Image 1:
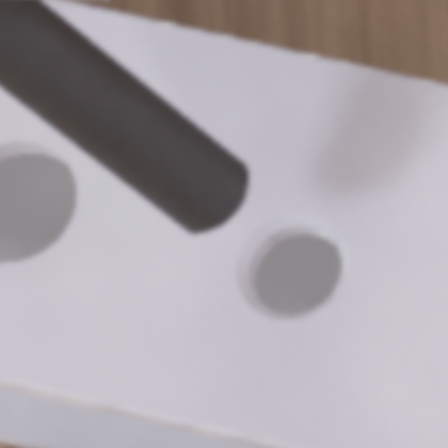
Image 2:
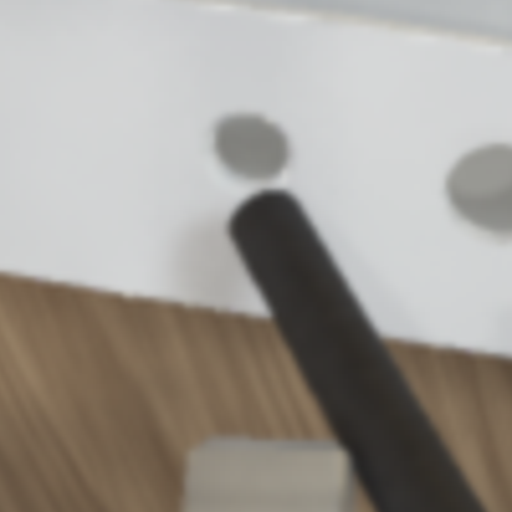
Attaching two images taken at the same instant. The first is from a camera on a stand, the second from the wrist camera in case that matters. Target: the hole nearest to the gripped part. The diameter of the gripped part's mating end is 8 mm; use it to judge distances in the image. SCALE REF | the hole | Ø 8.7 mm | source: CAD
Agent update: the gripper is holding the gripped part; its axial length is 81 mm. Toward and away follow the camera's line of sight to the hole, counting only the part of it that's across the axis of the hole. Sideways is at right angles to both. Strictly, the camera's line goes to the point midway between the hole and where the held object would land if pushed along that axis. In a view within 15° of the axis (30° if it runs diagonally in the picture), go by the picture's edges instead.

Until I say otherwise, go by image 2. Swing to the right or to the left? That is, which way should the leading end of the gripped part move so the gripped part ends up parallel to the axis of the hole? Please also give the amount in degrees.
32.2° right
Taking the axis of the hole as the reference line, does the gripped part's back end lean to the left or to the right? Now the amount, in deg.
32.2° right
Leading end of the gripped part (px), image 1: [222, 202]
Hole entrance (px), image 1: [292, 266]
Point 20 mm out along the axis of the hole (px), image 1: [226, 182]
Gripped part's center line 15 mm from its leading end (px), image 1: [101, 107]
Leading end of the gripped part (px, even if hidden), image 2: [262, 215]
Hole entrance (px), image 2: [247, 155]
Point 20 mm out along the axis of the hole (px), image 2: [203, 245]
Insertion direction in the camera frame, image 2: [0.07, -0.50, 0.87]
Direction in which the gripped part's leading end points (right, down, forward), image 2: [-0.43, -0.61, 0.66]
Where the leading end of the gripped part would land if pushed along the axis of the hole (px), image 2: [281, 170]
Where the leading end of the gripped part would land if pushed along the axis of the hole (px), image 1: [256, 245]
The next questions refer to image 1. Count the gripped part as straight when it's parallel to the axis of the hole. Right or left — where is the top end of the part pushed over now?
It is pushed over to the left.
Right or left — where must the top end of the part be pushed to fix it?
It must be pushed to the right.
